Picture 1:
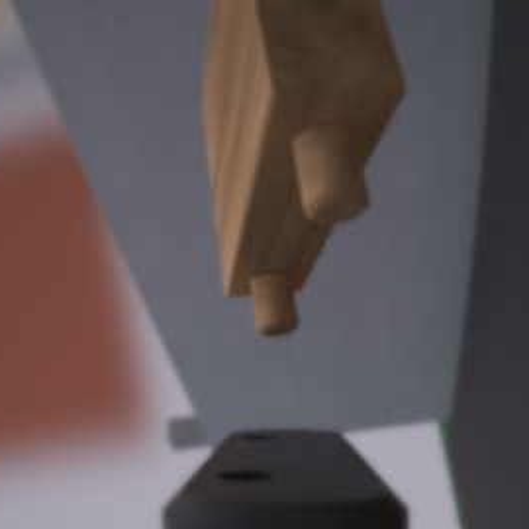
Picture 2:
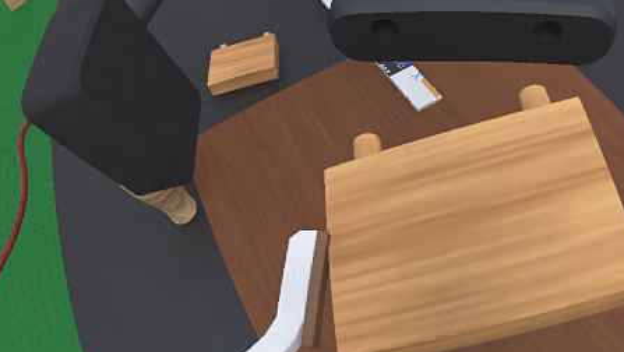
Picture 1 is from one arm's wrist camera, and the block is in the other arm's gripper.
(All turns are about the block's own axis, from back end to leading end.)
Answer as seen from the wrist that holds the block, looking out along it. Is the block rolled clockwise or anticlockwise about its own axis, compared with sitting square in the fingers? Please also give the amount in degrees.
Anticlockwise, 11°

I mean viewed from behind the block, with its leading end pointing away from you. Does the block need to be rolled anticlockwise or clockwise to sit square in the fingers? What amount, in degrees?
Clockwise, 11°

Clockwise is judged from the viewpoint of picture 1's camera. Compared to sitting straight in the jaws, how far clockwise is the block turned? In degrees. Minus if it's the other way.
11

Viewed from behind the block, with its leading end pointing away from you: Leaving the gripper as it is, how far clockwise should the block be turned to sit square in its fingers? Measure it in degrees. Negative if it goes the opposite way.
11
